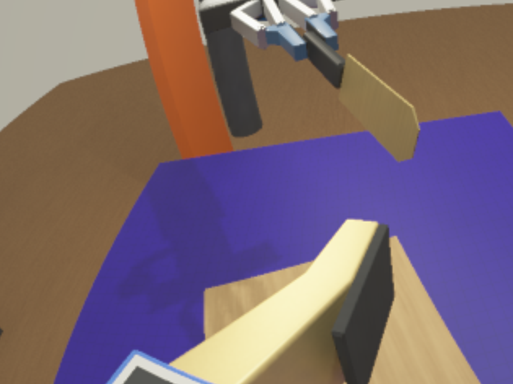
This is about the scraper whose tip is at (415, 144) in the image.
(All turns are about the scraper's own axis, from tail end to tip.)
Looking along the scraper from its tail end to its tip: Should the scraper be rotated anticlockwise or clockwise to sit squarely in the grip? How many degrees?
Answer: Clockwise, 17°
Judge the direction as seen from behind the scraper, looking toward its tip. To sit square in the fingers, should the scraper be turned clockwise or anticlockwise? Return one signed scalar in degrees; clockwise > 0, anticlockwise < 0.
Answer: 17
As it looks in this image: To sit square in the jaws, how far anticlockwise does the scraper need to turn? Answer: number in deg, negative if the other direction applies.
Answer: 17
